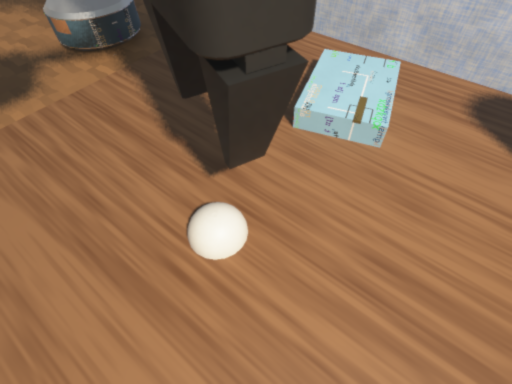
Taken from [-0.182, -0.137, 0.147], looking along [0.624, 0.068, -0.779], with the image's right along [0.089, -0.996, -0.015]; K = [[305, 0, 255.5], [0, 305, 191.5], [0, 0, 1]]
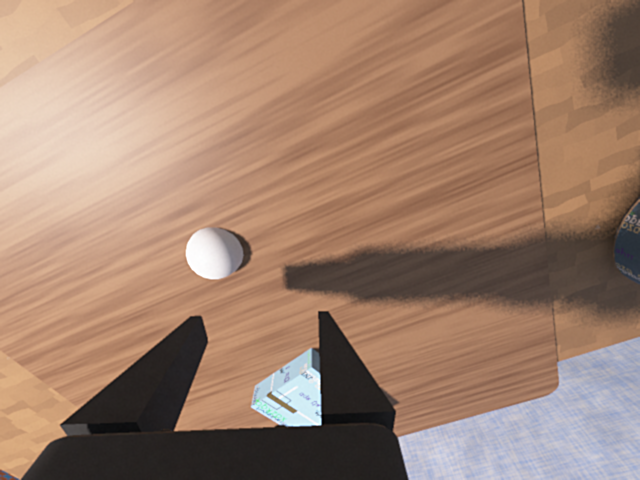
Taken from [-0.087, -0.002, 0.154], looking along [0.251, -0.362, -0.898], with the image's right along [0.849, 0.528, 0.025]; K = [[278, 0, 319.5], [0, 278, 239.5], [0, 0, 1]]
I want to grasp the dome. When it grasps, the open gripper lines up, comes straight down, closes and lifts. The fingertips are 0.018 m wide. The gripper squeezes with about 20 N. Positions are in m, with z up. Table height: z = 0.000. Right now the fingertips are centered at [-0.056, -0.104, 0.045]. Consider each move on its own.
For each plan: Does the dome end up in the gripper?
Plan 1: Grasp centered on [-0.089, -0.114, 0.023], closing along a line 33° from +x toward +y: No
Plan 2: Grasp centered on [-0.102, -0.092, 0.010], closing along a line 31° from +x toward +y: No
